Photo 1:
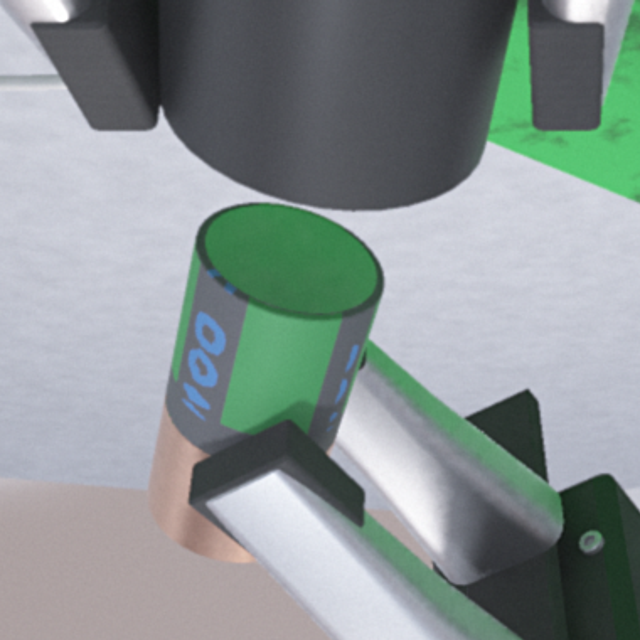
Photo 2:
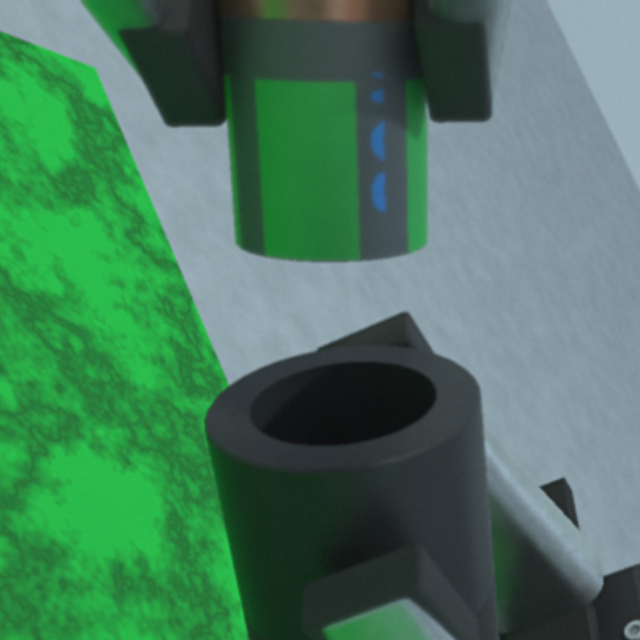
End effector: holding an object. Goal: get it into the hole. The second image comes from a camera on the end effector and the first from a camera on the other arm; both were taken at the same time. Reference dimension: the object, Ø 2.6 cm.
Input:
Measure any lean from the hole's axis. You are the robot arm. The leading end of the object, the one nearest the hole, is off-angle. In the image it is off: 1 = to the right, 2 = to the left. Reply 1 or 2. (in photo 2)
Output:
2
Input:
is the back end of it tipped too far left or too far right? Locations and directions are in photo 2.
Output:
right
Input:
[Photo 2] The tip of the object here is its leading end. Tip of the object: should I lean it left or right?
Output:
Right.
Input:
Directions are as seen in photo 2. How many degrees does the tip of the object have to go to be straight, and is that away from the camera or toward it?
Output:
6°, away from the camera
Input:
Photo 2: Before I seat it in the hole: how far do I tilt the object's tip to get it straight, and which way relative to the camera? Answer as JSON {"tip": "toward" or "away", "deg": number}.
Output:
{"tip": "away", "deg": 6}
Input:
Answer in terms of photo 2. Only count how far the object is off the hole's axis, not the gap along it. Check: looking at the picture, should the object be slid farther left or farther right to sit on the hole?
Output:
Farther left
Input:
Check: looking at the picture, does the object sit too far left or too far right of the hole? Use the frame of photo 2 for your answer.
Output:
Too far right
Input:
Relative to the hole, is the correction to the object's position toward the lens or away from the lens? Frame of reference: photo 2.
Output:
Toward the lens
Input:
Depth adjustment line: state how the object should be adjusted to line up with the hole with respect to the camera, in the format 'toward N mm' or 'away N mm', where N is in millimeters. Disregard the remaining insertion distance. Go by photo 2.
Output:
toward 2.3 mm
